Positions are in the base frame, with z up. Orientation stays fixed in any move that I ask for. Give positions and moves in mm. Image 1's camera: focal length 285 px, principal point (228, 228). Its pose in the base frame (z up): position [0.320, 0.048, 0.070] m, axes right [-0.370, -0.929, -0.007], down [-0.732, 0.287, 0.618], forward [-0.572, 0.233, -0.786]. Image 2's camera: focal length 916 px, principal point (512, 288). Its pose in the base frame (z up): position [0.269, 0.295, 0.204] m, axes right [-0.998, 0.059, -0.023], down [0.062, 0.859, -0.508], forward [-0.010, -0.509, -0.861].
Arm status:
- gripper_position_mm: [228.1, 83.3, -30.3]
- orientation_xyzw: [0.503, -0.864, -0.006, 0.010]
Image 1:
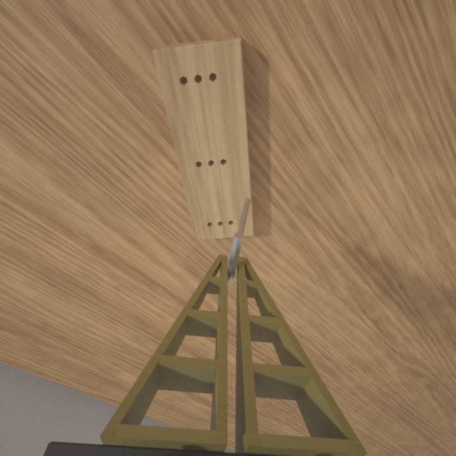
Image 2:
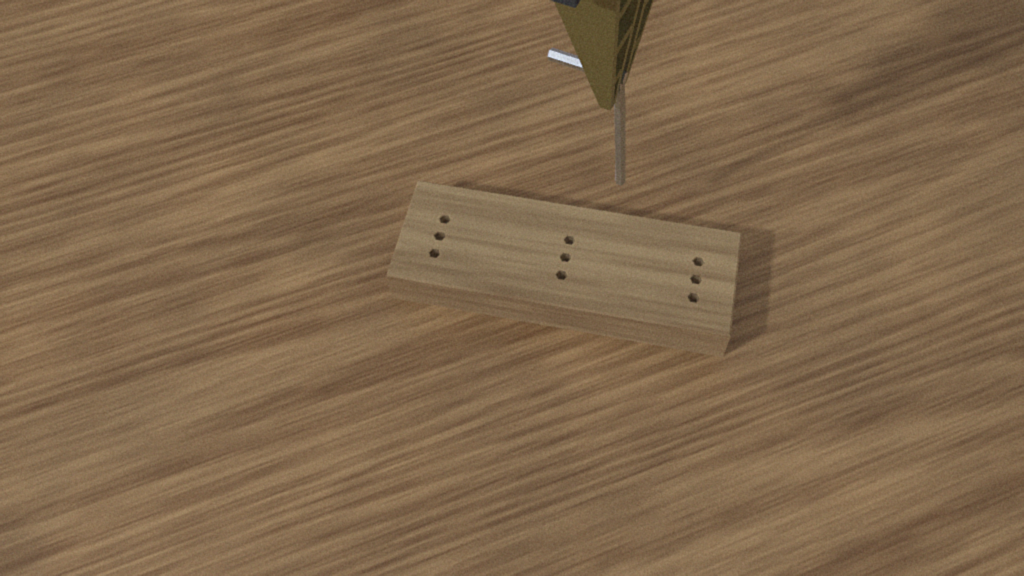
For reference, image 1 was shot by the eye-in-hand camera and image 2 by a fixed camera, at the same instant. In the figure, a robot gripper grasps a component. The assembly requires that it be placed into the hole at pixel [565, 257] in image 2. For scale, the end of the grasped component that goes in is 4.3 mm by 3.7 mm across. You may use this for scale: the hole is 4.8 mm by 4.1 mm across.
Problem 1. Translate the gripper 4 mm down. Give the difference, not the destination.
[0.0, 0.0, -4.0]
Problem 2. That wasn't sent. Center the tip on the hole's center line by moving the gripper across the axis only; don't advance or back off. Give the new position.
[250.9, 101.3, -30.3]
